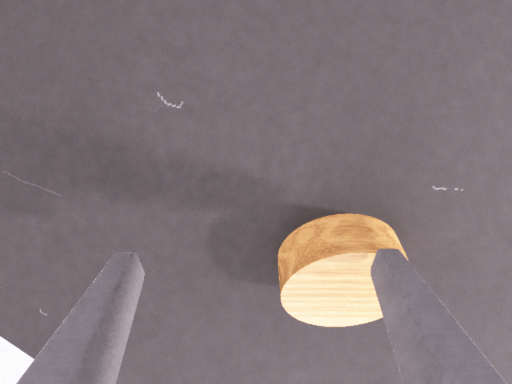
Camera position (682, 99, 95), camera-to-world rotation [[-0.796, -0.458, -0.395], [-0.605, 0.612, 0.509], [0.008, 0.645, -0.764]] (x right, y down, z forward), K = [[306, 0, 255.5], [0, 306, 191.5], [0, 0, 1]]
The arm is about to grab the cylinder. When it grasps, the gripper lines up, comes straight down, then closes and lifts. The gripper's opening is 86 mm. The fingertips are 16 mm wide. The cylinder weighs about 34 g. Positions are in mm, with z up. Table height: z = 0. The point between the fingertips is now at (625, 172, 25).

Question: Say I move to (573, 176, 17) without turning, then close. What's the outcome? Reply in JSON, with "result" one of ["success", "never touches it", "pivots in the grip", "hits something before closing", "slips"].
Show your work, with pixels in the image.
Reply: Open fingertips: (249, 293) and (435, 291)
Their height above the table: 17 mm
Way in: clear.
The fingers overlap it by 4 mm from their tips.
Width at the pads: 58 mm
Once gripped, the pads press on it head-on.
Weight: about 34 g
Center of mass: (341, 274), 5 mm horizontally from the middle of where it's gripped
The pads can hold that.
Answer: {"result": "success"}

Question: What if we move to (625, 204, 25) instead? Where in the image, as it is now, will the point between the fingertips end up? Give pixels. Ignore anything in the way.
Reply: (211, 299)

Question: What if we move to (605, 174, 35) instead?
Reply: (295, 306)

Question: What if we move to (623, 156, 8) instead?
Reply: (286, 205)

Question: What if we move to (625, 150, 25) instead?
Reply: (298, 227)

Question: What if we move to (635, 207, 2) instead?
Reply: (195, 250)

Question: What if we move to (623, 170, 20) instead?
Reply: (264, 249)

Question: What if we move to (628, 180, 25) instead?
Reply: (238, 268)
